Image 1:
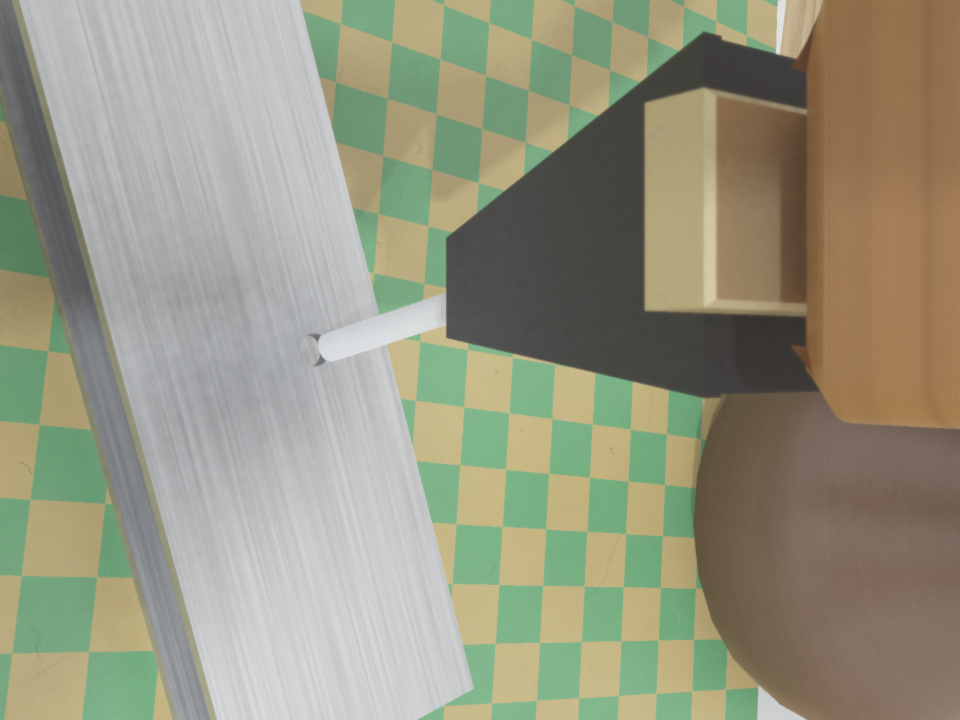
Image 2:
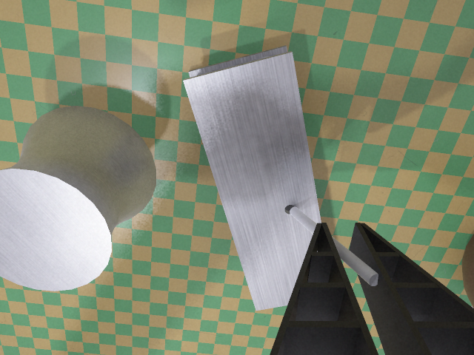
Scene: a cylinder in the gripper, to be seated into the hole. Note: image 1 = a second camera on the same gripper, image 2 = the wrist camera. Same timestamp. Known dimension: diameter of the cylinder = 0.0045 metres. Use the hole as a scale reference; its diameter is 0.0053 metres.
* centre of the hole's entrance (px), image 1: (314, 349)
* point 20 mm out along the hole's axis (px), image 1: (381, 338)
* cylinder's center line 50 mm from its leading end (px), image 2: (360, 267)
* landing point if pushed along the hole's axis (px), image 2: (293, 209)
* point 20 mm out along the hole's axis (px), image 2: (296, 235)
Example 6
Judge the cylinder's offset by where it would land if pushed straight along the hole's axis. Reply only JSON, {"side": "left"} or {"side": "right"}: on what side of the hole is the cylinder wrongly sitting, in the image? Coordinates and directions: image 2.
{"side": "right"}
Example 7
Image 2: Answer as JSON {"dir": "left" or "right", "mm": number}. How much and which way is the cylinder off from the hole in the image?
{"dir": "right", "mm": 2}
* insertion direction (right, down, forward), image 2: [0.01, -0.46, 0.89]
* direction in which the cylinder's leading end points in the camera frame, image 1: [-0.79, 0.23, 0.57]
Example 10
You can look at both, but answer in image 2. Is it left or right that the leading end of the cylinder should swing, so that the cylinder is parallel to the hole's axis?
right
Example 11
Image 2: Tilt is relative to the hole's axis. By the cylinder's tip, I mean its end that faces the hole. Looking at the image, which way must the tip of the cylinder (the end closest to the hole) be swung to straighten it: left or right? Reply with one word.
right
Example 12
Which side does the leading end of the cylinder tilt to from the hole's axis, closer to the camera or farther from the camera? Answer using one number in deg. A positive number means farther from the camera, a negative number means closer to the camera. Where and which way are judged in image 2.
4
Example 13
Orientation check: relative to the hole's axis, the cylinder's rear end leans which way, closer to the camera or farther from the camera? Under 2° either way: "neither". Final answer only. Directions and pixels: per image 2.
closer
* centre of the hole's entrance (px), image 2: (290, 209)
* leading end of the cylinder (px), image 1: (328, 347)
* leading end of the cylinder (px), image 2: (294, 211)
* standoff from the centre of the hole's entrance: 2 mm
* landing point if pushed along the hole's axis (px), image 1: (322, 348)
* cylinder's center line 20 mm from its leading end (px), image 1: (425, 315)
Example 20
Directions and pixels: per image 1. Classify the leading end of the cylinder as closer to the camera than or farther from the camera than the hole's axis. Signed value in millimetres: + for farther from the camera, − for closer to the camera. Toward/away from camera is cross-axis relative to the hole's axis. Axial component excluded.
2
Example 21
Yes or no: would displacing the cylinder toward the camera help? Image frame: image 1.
Yes
